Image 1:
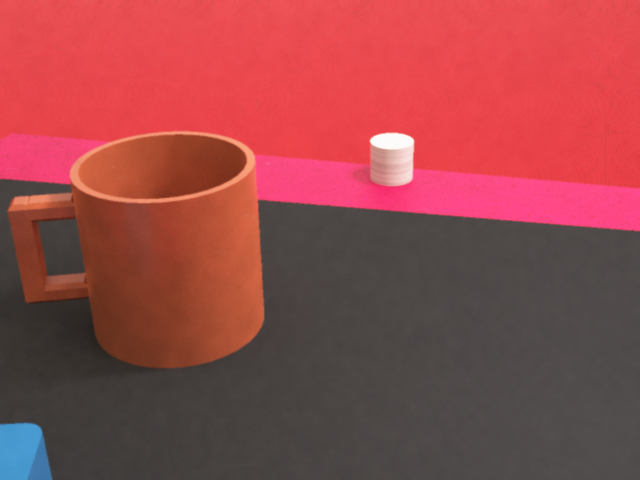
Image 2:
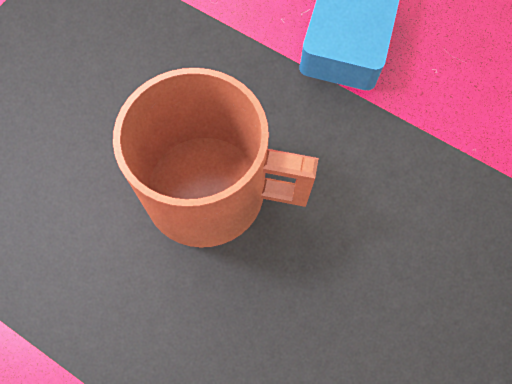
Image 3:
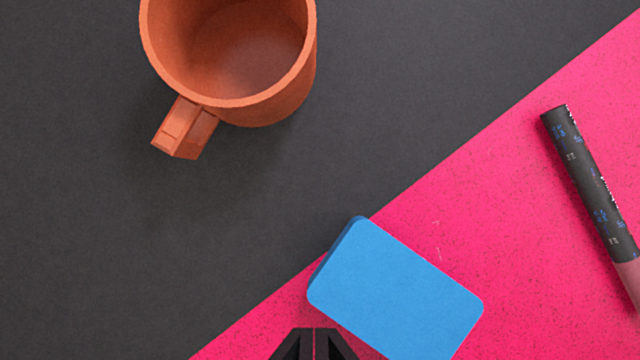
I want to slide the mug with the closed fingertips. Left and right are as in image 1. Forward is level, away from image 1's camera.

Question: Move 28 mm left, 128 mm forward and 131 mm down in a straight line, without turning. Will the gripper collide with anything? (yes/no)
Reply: no
